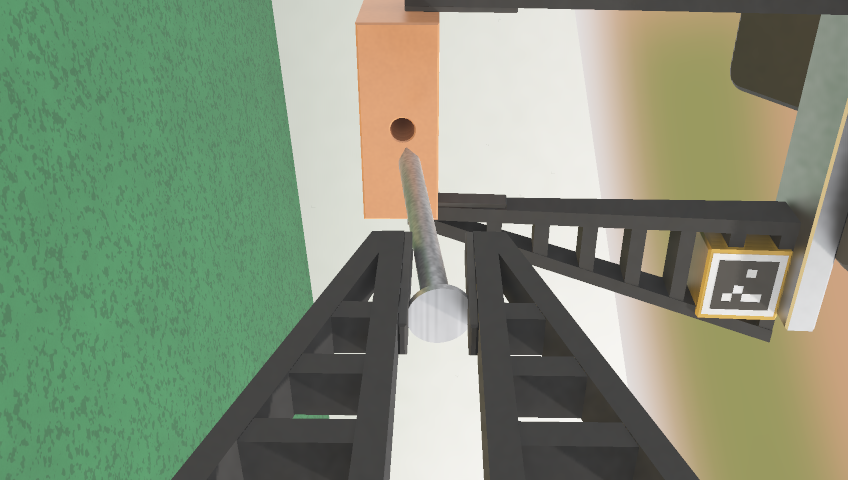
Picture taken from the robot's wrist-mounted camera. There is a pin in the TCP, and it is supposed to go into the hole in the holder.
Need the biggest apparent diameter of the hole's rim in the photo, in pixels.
25
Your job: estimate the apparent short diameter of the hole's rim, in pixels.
23
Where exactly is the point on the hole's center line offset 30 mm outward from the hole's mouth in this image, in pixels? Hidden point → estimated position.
(393, 203)
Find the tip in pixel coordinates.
(406, 149)
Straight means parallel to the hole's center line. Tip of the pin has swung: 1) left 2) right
1
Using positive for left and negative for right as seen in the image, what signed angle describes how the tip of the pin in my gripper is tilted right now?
7°
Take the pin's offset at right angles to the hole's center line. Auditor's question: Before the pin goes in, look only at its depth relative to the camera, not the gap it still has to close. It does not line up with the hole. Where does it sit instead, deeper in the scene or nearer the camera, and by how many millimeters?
Nearer the camera, 0.8 mm
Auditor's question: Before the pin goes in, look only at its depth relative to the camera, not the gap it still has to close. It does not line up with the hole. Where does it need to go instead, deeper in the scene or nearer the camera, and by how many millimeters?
Deeper in the scene, 0.8 mm
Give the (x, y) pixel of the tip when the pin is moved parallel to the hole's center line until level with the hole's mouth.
(408, 126)
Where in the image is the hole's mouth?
(402, 130)
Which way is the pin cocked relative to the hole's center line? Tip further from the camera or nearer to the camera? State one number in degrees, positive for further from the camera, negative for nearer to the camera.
-1
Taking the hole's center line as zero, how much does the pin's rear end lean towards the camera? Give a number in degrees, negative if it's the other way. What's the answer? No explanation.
-1
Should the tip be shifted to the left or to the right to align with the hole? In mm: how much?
1.1 mm left
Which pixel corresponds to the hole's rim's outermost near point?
(403, 118)
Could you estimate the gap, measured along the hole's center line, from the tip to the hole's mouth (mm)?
10.5
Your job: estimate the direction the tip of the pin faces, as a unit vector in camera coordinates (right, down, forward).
[-0.10, -0.51, 0.85]
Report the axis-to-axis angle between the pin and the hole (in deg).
7
